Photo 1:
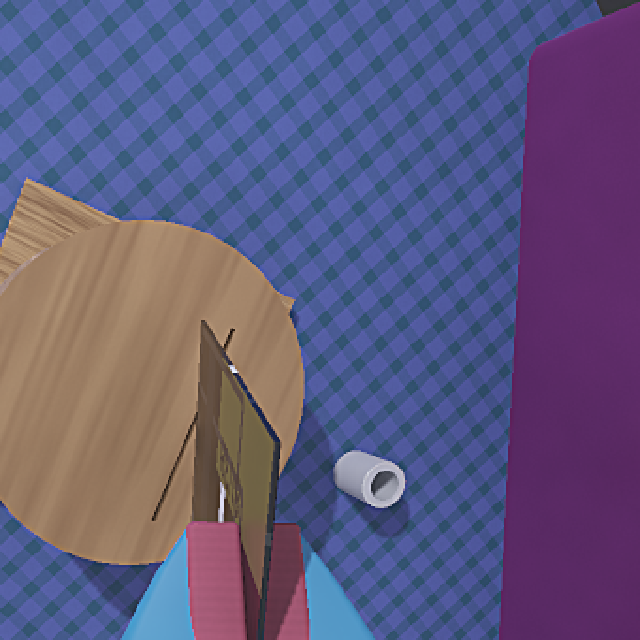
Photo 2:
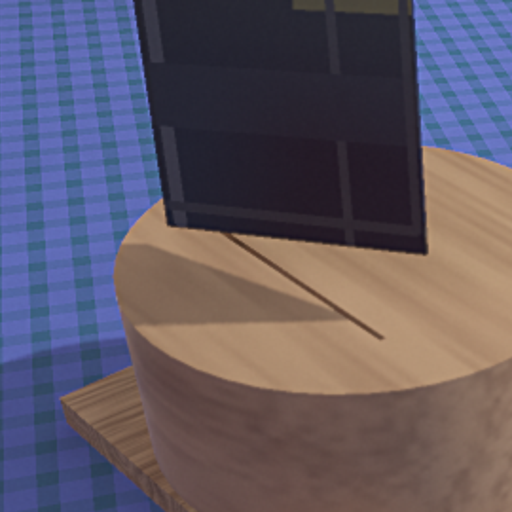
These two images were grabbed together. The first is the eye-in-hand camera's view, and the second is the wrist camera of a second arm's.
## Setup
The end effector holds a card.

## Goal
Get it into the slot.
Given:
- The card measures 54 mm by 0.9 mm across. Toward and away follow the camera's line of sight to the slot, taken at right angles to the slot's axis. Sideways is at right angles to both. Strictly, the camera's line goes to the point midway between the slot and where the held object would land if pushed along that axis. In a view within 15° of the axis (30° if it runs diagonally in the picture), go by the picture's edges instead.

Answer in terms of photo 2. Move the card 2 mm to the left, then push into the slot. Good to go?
No. Swing the card's back end 16° nearer to the camera, pivoting on its tip. Turn it 23° clockwise, as seen from its back end. Then make that move, and guide it straight in.

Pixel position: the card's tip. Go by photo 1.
(197, 427)

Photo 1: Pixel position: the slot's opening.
(192, 426)

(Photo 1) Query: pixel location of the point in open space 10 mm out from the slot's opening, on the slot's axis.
(205, 433)

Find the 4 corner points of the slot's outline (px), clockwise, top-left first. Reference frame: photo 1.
(229, 331), (233, 333), (157, 518), (152, 517)

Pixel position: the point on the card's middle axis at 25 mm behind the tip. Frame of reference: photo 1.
(209, 464)

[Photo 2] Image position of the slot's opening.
(288, 275)

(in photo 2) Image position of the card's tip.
(293, 240)

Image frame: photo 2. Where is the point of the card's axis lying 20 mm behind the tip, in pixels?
(281, 127)

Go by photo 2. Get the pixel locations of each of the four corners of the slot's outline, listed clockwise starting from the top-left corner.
(203, 222), (209, 220), (382, 335), (376, 338)

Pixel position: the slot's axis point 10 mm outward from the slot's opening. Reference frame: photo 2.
(281, 227)

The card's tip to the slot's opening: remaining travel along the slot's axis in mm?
7 mm

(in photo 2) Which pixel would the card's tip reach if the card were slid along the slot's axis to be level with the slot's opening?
(297, 274)

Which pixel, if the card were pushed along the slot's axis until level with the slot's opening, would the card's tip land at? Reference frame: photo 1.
(188, 422)
